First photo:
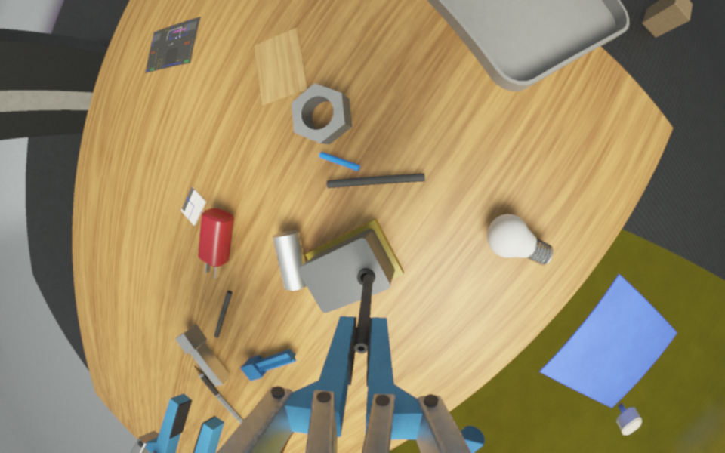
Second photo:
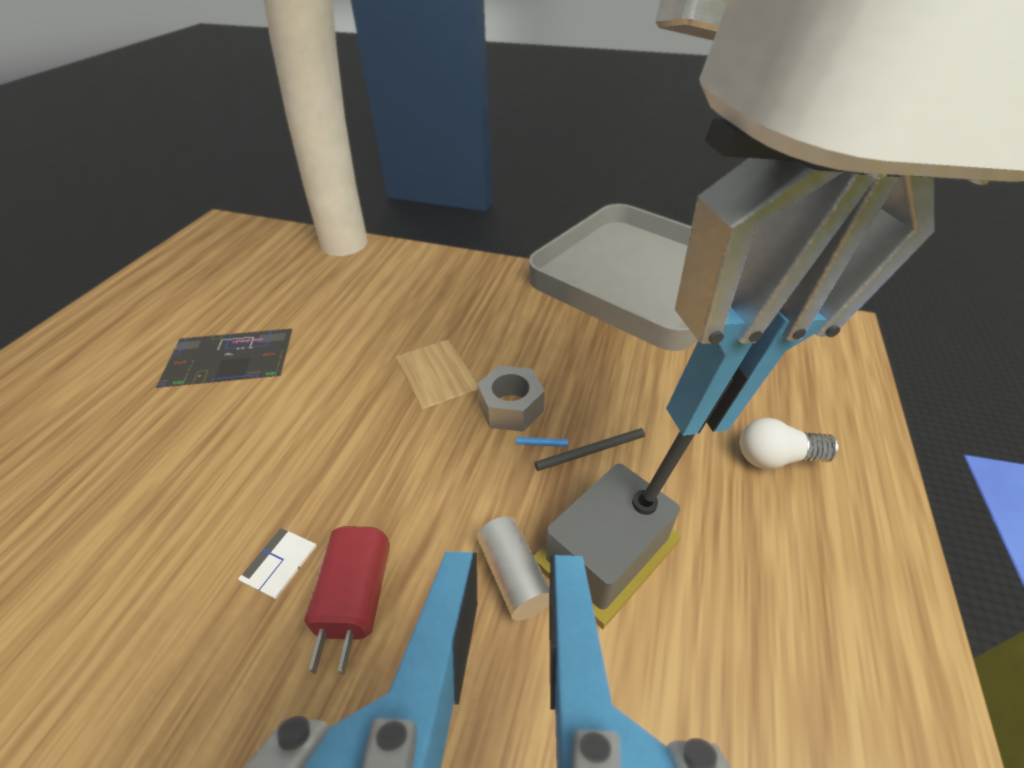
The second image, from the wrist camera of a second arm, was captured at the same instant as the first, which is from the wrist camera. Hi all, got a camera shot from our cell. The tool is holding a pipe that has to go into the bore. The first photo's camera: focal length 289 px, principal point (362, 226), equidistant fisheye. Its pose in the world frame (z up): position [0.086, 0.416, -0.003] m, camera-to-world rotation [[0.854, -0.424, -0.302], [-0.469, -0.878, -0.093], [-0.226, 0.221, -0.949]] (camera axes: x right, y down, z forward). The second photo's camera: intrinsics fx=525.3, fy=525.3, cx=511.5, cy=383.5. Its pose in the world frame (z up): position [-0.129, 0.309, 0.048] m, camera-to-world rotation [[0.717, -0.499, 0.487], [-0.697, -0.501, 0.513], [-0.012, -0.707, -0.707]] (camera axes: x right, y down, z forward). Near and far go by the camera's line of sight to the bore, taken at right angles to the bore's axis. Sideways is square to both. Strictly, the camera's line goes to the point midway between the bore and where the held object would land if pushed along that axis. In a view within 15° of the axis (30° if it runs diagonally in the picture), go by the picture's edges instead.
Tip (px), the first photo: (368, 278)
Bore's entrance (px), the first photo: (365, 278)
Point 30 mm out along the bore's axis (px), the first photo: (354, 298)
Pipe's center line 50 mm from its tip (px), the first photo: (364, 320)
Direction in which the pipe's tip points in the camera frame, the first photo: [0.06, -0.25, 0.97]
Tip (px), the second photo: (649, 496)
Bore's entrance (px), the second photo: (645, 500)
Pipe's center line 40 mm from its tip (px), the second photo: (680, 444)
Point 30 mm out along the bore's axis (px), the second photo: (656, 463)
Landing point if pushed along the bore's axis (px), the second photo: (648, 498)
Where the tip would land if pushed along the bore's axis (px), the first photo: (368, 277)
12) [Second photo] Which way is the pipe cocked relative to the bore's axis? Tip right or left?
Left
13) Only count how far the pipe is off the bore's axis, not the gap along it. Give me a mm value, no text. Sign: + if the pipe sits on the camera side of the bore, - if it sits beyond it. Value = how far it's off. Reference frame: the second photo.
-2.0
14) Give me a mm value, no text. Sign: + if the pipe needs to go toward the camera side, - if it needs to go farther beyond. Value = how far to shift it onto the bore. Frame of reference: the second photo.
2.0
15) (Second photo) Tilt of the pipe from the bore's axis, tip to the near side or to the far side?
Near side
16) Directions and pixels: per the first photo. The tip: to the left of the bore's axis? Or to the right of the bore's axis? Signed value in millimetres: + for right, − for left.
1.6
